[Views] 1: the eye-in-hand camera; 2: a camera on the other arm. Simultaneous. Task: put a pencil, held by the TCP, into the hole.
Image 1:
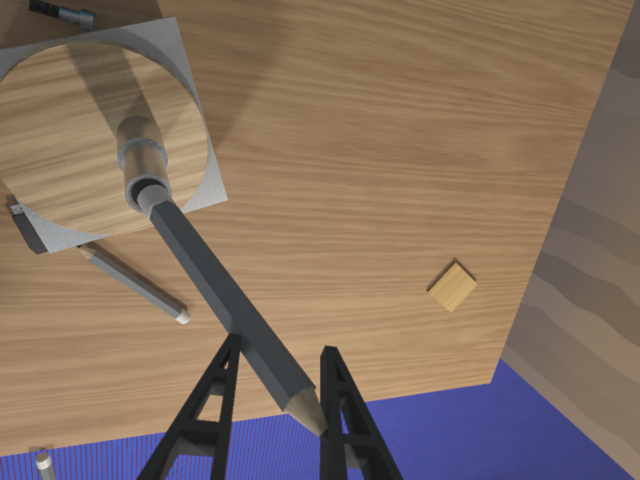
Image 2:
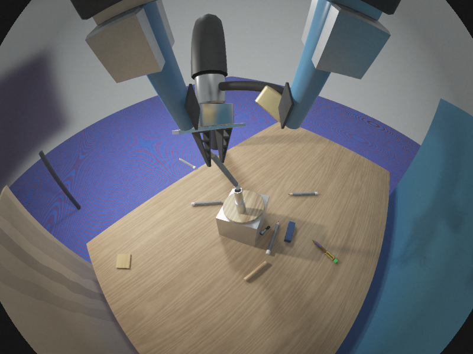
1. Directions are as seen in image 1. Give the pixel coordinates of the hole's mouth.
x=148, y=194

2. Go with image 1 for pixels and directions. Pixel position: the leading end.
x=151, y=195

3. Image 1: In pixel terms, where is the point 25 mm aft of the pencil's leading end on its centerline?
x=180, y=236

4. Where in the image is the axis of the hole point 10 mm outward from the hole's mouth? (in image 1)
x=150, y=206

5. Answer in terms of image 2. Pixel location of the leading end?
x=238, y=187

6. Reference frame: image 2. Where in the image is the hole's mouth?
x=237, y=190

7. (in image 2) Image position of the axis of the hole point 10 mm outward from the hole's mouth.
x=237, y=186

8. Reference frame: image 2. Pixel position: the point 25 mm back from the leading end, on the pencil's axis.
x=232, y=180

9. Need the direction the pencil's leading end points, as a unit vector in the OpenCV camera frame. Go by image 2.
[0.44, 0.60, 0.67]

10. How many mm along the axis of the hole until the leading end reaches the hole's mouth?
9 mm

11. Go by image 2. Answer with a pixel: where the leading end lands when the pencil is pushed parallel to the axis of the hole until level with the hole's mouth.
x=239, y=190

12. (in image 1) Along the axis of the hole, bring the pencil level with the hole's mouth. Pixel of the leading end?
x=149, y=185

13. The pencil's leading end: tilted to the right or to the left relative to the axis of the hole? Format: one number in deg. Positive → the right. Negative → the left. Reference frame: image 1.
-17

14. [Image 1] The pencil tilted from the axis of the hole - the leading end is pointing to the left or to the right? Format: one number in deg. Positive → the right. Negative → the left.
-17

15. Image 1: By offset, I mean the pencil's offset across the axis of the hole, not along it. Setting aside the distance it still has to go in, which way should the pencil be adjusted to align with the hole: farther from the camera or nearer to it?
Farther

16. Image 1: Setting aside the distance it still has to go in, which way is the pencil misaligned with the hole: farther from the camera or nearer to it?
Nearer

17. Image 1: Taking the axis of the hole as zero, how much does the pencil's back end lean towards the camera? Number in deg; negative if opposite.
-12

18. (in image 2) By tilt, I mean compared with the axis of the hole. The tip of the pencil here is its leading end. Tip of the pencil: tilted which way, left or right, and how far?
20° to the right

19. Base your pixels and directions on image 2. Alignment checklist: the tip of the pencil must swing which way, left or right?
left
